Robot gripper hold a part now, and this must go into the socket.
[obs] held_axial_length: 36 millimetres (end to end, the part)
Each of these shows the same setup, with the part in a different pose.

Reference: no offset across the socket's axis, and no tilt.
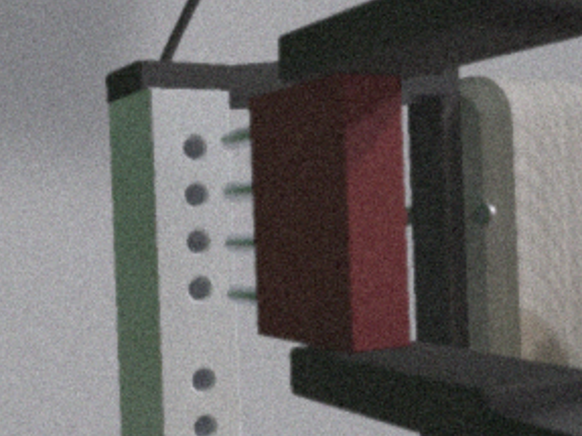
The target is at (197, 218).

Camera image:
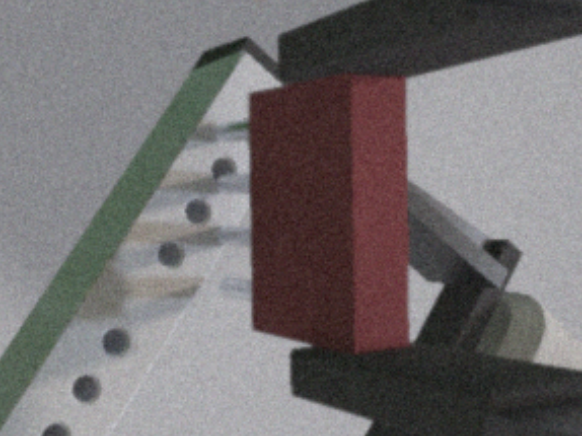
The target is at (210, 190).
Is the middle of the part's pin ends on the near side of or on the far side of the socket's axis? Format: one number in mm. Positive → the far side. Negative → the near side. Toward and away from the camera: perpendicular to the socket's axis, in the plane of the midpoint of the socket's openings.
2.0

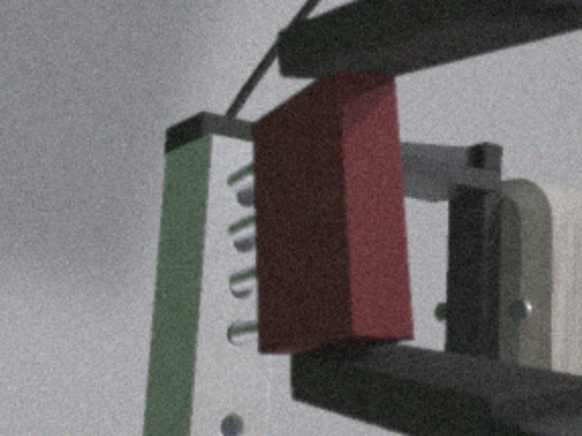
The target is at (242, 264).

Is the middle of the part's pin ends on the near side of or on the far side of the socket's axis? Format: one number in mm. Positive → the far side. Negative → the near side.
-7.7

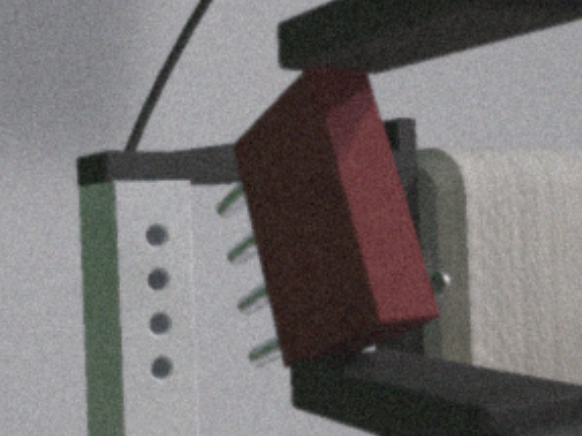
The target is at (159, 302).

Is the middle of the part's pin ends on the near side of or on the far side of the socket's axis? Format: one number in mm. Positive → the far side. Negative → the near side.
1.6

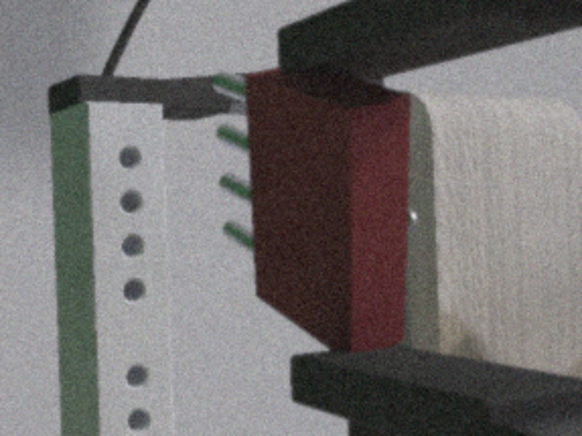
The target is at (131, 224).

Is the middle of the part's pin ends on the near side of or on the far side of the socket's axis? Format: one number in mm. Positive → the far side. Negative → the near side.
4.2

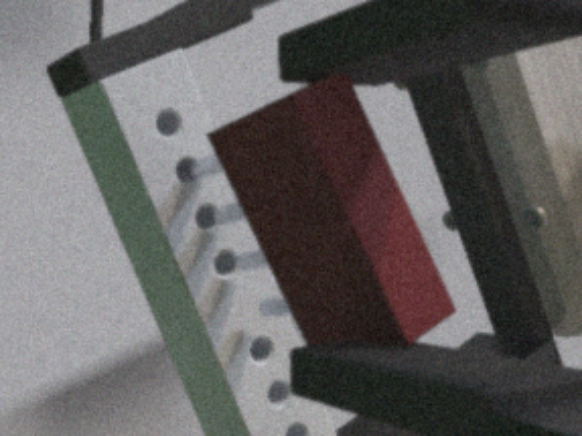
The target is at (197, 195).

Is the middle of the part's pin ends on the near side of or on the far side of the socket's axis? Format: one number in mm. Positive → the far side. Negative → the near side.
4.6

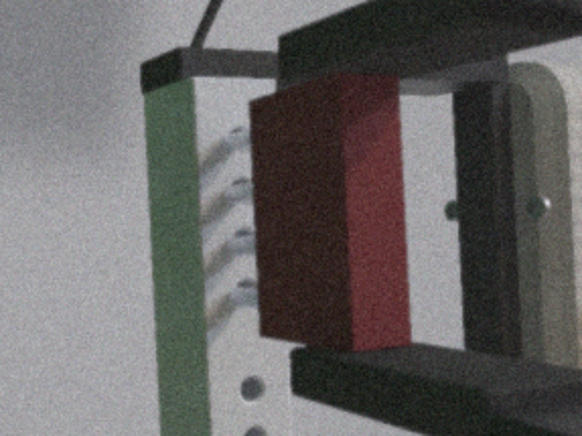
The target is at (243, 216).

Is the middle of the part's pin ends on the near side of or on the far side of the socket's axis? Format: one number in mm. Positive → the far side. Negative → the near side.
-1.9

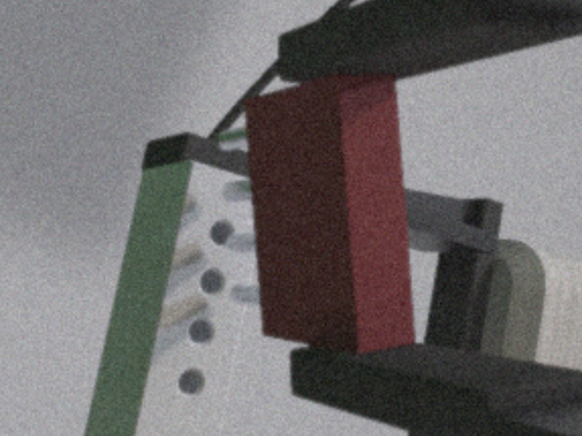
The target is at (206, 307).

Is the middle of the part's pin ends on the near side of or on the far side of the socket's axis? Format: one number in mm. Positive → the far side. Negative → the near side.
2.3
